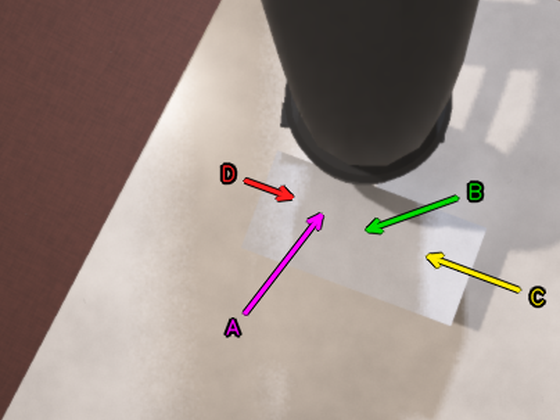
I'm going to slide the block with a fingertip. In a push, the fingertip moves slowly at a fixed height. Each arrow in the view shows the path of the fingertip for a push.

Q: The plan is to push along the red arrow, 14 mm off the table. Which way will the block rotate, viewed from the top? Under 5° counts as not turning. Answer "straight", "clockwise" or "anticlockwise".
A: straight
